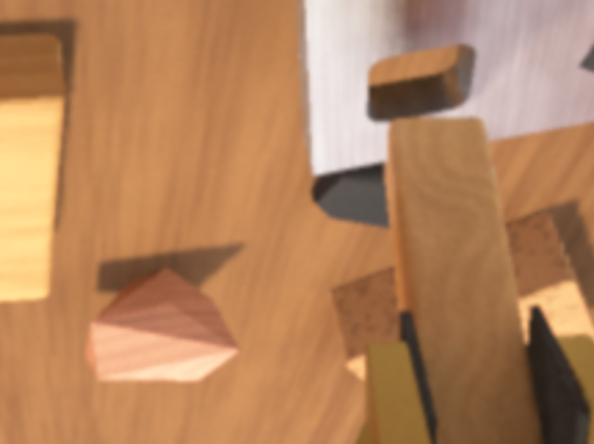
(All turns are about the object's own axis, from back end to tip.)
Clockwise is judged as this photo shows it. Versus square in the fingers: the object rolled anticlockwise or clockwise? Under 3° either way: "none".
none
